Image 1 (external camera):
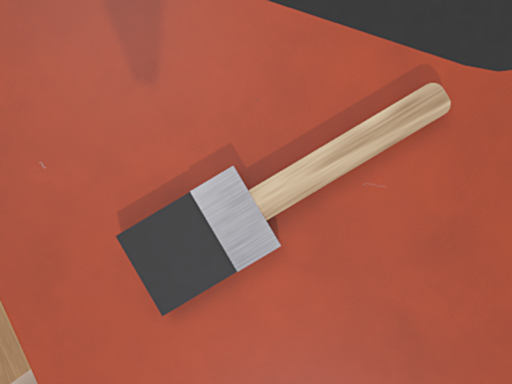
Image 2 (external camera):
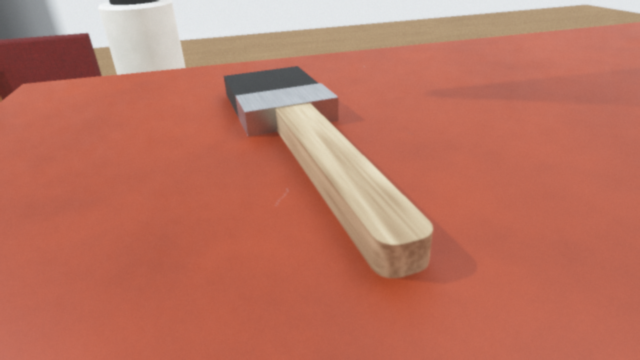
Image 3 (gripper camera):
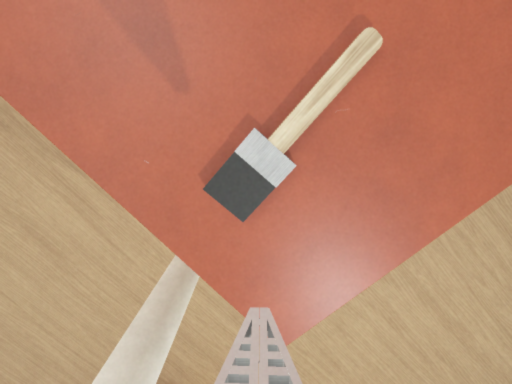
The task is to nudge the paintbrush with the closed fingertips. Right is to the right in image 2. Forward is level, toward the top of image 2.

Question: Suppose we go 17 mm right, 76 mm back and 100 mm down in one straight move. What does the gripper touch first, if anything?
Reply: Nothing
